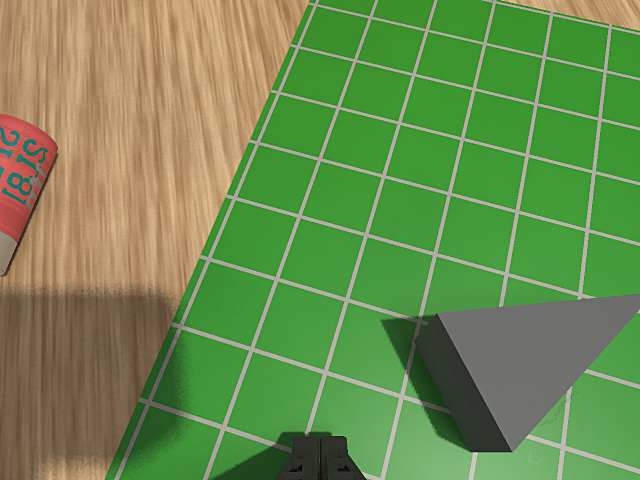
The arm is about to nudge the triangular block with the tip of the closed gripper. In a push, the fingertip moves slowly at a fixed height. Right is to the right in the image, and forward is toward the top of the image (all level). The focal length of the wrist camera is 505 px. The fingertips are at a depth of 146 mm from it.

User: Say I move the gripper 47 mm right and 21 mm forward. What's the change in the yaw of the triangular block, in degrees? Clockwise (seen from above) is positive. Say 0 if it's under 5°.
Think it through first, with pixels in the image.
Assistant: The push goes from (319, 453) to (473, 379).
In the image, it goes mostly right.
The center of mass is at (511, 360). Projected to the push's height, it's at (500, 365).
The push's line passes through the center of mass.
Pushing right, through the center of mass, slides it with almost no turn.
Answer: 0

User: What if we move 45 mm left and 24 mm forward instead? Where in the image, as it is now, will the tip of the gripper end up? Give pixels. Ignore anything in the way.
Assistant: (172, 367)
